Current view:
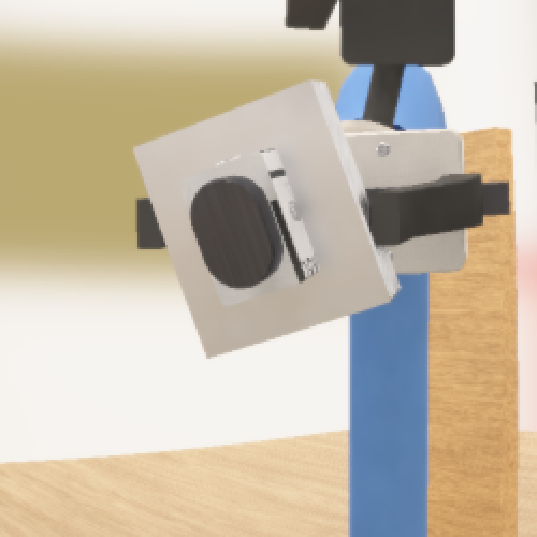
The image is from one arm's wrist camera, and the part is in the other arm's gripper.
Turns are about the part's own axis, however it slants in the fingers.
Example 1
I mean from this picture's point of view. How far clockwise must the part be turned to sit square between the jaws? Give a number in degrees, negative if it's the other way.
18

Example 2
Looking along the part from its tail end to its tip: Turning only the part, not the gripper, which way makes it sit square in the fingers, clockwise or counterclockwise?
counterclockwise

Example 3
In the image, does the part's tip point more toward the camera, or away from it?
toward

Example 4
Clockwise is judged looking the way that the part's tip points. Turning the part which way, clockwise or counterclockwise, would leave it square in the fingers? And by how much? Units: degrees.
counterclockwise, 18 deg

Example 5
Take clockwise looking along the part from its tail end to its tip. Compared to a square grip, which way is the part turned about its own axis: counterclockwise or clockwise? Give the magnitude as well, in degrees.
clockwise, 18 deg
